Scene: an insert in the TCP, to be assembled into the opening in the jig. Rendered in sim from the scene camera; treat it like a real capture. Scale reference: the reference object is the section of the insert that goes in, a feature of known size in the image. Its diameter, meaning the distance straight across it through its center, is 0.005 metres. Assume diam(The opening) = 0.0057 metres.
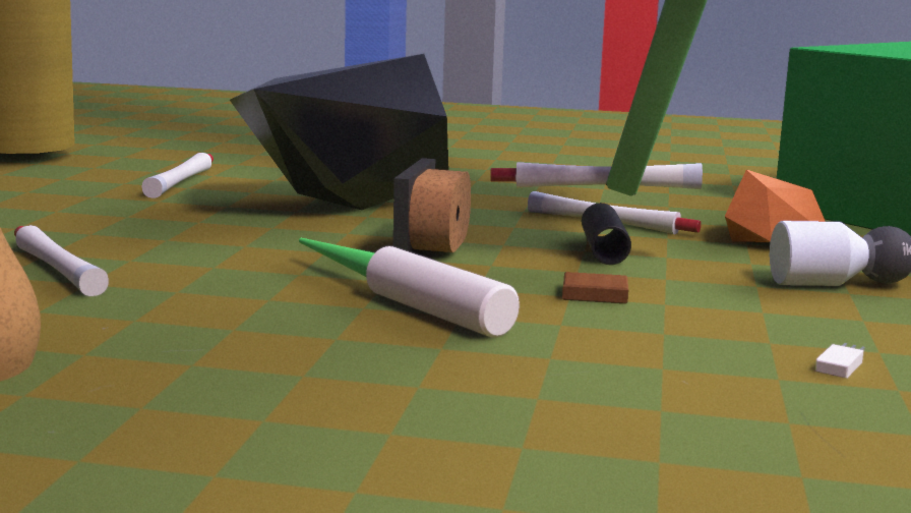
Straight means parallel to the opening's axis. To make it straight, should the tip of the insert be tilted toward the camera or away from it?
The tip should be tilted 5° away from the camera.
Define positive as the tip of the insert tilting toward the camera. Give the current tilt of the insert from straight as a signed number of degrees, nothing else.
5
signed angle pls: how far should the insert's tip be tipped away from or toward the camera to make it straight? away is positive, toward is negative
+5°
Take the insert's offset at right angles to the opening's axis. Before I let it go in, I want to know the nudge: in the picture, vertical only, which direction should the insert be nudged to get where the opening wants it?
Down
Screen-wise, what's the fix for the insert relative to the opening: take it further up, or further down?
Take it further down on the screen.
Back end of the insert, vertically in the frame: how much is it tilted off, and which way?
4°, up
